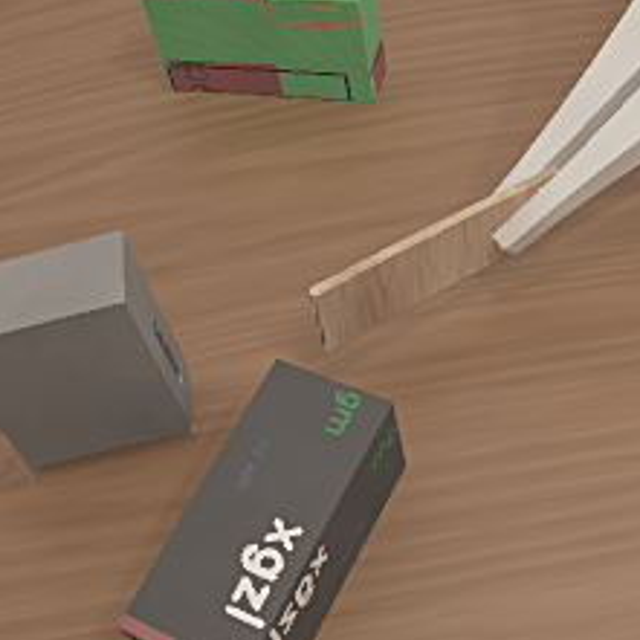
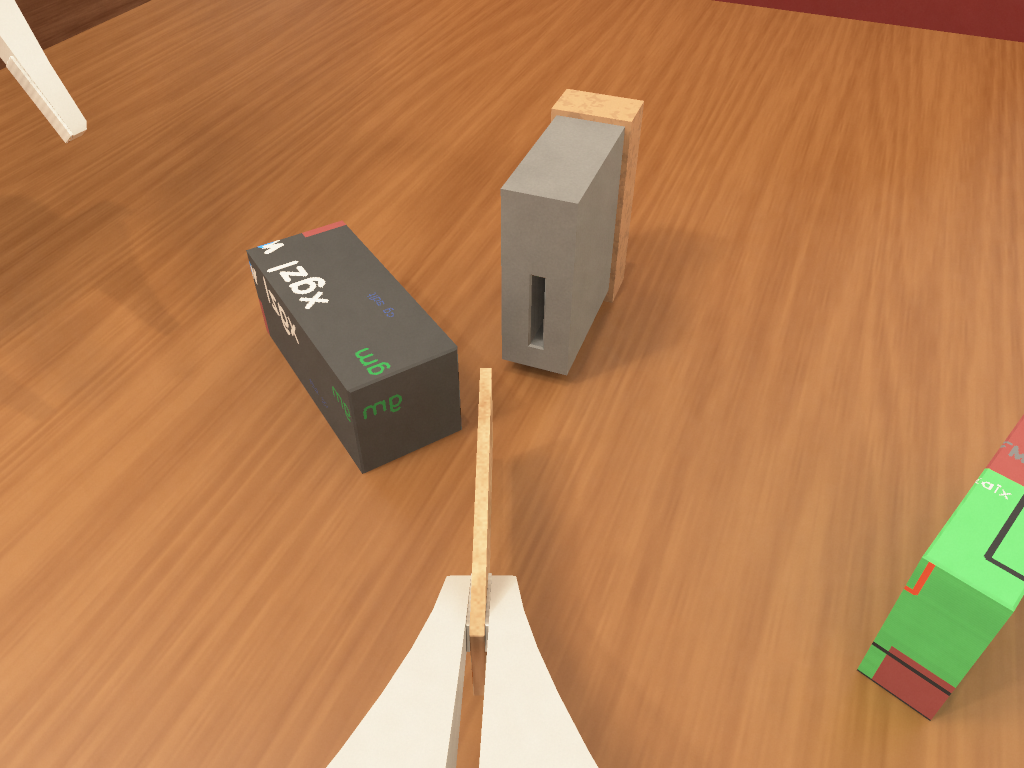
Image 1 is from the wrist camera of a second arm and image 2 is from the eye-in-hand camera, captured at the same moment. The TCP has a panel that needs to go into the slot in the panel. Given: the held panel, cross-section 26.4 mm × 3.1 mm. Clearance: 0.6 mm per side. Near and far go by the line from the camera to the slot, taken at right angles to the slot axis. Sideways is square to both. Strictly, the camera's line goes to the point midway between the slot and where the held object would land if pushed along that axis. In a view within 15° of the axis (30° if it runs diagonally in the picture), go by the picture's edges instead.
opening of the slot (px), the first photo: (169, 354)
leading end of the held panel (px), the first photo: (318, 321)
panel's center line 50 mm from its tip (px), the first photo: (471, 241)
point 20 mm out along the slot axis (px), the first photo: (238, 338)
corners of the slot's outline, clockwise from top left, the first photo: (154, 320), (181, 373), (182, 386), (155, 332)
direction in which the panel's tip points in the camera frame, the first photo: [-0.84, 0.50, -0.22]
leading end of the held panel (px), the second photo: (486, 402)
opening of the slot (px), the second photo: (536, 313)
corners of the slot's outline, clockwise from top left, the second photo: (531, 276), (544, 279), (542, 348), (529, 345)
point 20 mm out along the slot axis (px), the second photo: (514, 351)
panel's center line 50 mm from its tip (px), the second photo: (482, 550)
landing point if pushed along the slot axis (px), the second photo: (536, 314)
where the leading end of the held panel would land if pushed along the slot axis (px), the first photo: (169, 354)
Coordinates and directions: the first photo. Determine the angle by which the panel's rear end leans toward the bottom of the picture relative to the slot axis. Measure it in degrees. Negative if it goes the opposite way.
-16.0
